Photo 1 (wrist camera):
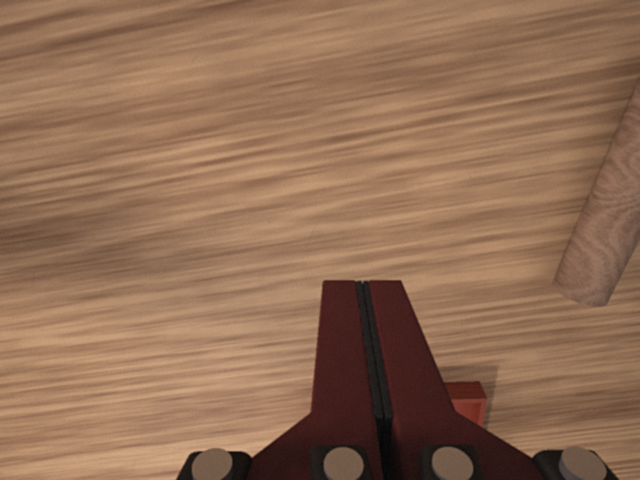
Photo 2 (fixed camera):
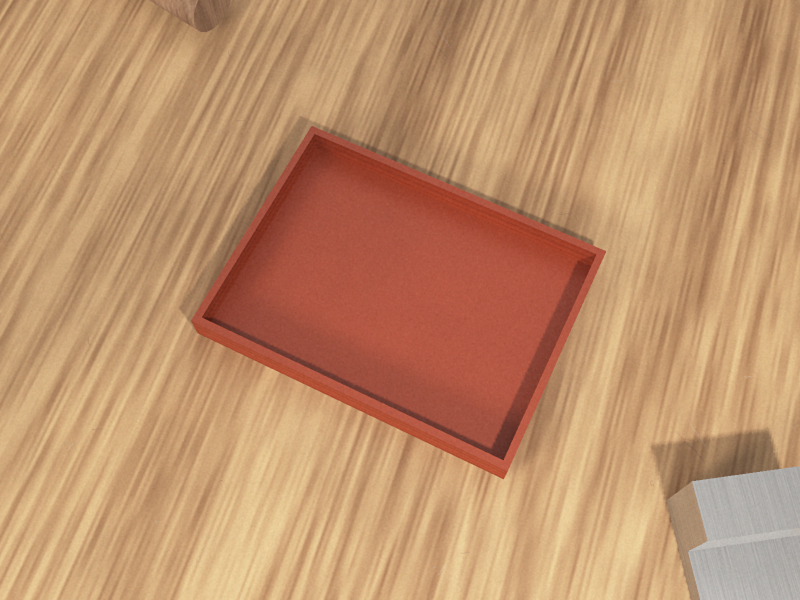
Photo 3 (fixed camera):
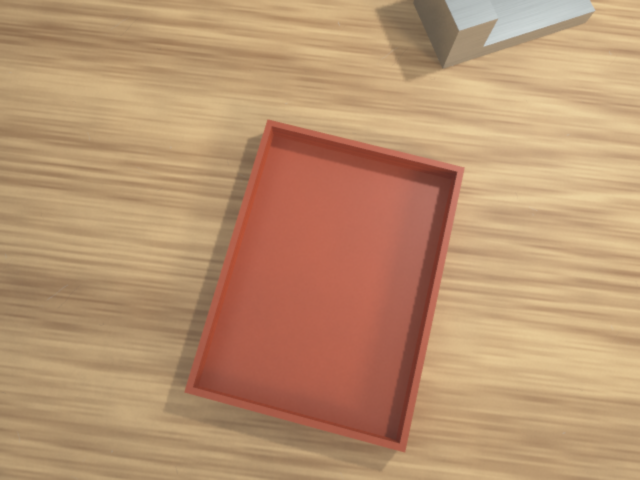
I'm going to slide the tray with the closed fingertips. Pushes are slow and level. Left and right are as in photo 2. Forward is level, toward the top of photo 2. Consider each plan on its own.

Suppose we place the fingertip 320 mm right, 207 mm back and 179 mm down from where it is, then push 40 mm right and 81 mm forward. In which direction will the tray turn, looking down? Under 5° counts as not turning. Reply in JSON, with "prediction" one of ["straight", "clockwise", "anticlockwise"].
{"prediction": "anticlockwise"}

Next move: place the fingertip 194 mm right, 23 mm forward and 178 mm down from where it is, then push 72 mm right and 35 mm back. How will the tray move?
It slides, and turns clockwise by about 15° (seen from above).

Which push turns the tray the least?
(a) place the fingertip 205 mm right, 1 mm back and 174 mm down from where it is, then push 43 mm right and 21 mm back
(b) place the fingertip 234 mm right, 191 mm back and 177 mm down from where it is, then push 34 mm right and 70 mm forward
(b)
